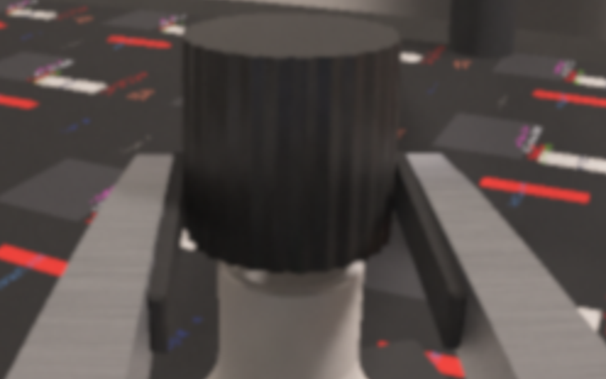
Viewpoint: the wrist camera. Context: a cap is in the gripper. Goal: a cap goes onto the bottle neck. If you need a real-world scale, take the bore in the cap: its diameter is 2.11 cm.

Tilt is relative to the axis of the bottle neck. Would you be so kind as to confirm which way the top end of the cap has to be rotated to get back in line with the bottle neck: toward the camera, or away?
Toward
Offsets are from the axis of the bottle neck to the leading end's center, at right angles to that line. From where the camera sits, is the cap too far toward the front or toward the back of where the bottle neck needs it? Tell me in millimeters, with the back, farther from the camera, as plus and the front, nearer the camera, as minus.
-5 mm
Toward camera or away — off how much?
5 mm toward the camera.
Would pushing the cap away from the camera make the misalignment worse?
No
